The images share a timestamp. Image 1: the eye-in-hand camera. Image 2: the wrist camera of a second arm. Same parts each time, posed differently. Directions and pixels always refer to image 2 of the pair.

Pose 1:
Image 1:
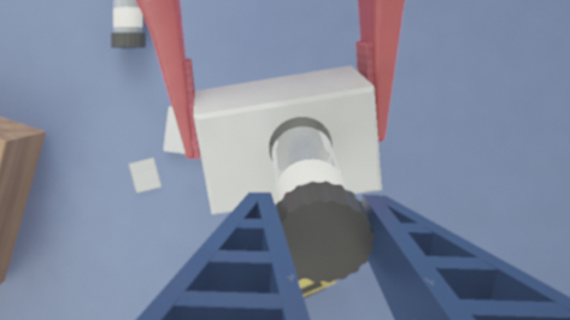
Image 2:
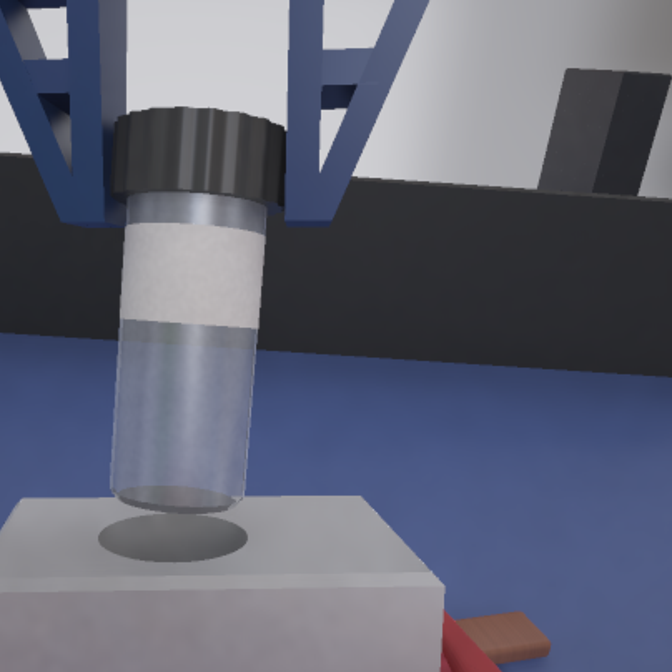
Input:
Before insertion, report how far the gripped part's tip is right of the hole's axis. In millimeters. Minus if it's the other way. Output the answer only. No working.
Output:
0
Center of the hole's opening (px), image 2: (173, 535)
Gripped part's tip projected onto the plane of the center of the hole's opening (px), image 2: (176, 536)
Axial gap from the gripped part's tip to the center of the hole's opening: 5 mm

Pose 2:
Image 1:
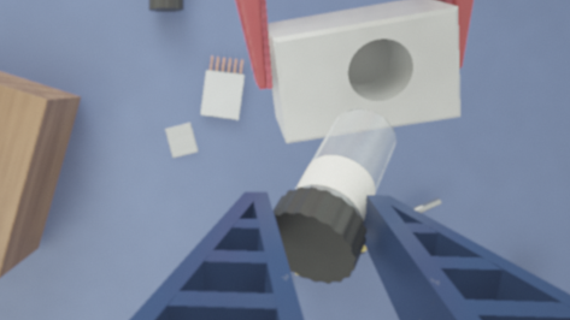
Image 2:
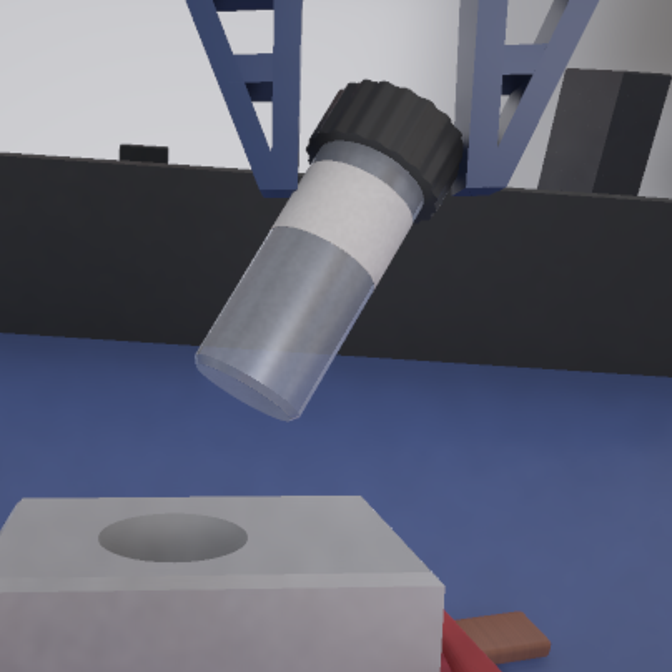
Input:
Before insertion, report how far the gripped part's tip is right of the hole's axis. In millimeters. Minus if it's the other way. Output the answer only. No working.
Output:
9
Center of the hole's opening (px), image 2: (173, 535)
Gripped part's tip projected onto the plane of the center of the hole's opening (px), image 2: (241, 507)
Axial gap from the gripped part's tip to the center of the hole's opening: 16 mm

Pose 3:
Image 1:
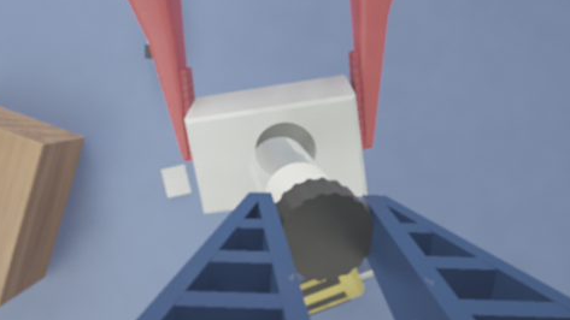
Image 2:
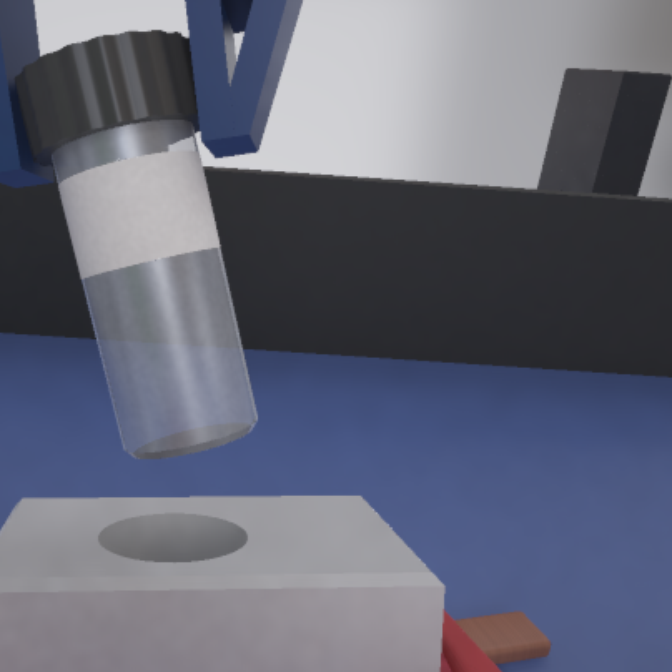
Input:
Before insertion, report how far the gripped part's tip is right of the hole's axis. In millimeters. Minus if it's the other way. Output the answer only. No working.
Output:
2
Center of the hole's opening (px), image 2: (173, 535)
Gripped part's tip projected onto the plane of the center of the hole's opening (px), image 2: (192, 538)
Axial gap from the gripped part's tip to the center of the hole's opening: 12 mm

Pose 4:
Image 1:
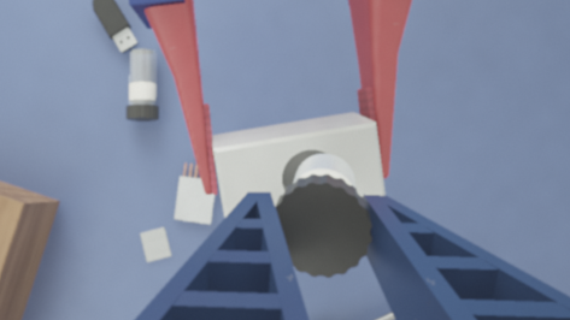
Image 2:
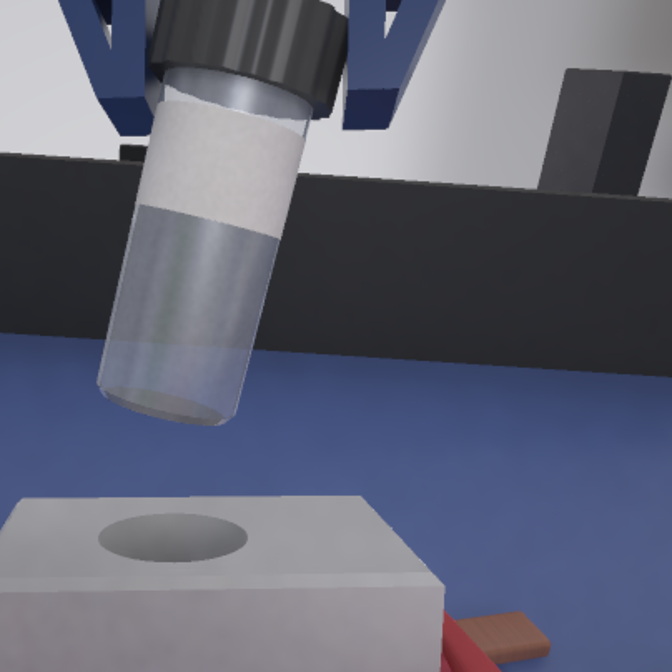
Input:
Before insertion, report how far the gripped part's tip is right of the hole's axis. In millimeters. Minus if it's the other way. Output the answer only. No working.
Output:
-1
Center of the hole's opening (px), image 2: (173, 535)
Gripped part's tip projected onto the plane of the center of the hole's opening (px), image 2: (164, 544)
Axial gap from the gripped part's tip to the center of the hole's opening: 16 mm
